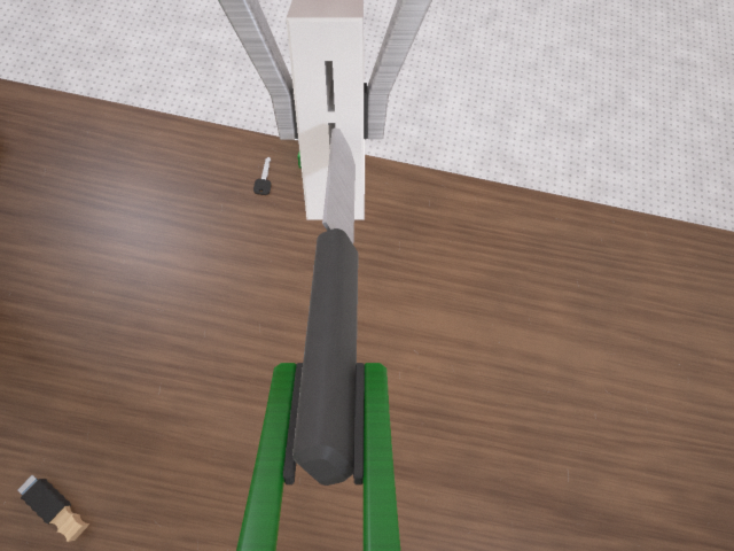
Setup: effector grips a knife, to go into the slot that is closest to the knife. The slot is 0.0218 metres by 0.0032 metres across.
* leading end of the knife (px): (344, 139)
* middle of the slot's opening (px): (332, 145)
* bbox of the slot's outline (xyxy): [328, 122, 337, 165]
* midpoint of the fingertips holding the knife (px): (330, 366)
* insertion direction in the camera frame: [0.00, -0.69, 0.72]
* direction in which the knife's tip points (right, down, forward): [0.00, -0.67, 0.74]
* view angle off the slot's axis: 30 degrees
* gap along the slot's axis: 2 mm
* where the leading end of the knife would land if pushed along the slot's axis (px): (344, 136)
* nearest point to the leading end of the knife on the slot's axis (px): (332, 147)
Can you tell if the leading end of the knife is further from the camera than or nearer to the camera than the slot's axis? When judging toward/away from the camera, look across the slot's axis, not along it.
nearer
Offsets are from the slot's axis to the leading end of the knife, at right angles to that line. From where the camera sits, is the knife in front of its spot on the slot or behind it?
in front
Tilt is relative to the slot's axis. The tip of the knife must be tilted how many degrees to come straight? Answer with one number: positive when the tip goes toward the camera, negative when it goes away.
+2°
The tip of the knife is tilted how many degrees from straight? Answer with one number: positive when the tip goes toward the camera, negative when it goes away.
-2°
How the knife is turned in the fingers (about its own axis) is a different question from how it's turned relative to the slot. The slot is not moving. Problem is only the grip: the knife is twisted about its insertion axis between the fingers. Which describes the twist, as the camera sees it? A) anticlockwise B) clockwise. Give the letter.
A
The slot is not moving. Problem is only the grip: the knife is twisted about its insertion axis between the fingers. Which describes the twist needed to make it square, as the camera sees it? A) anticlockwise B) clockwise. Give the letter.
B
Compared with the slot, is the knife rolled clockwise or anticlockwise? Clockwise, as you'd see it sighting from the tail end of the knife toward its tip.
anticlockwise
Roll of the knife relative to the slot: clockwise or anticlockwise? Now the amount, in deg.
anticlockwise, 25 degrees
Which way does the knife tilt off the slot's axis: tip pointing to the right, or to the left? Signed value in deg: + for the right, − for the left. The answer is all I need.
0
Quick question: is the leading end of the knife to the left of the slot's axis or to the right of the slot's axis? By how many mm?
right, 5 mm
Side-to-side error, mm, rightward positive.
5 mm
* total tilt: 2 degrees
